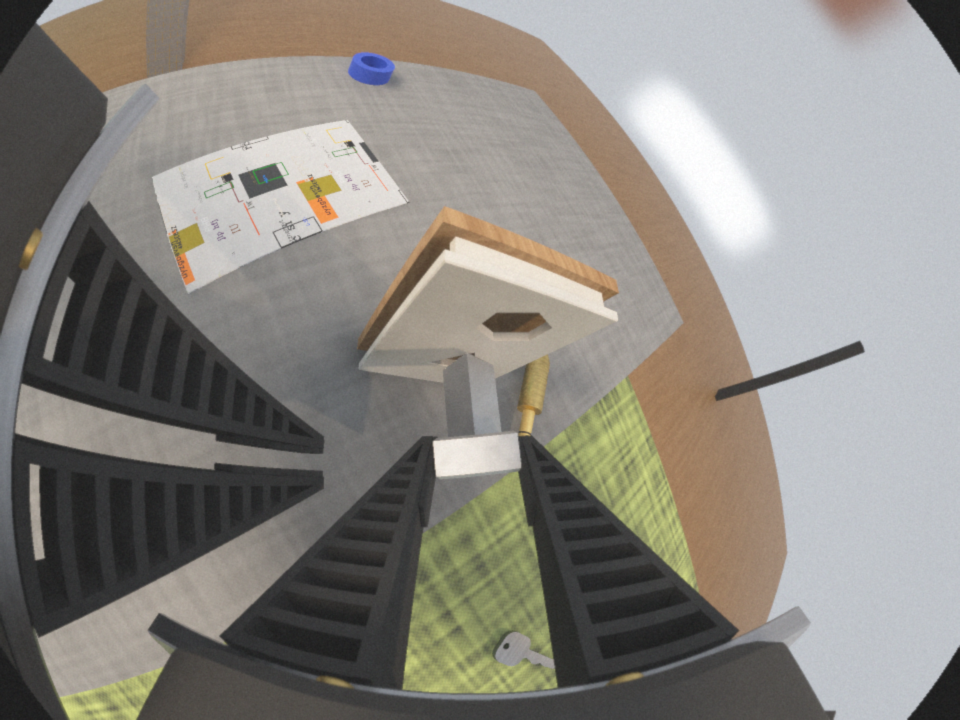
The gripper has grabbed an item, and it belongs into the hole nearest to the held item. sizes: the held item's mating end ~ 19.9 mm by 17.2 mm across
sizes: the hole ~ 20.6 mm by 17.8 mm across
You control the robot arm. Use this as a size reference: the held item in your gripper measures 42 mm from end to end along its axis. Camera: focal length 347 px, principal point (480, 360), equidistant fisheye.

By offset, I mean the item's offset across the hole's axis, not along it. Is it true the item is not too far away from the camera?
Yes
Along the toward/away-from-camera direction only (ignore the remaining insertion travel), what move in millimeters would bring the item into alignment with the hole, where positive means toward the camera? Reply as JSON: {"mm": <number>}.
{"mm": -4.2}
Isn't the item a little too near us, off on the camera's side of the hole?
Yes
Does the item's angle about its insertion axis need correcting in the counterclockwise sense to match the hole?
No.
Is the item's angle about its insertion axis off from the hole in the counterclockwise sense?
Yes.
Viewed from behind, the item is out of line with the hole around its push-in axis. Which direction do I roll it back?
Clockwise
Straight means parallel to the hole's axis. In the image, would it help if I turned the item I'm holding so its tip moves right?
Yes
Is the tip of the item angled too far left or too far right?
Too far left
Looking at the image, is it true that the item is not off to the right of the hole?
No
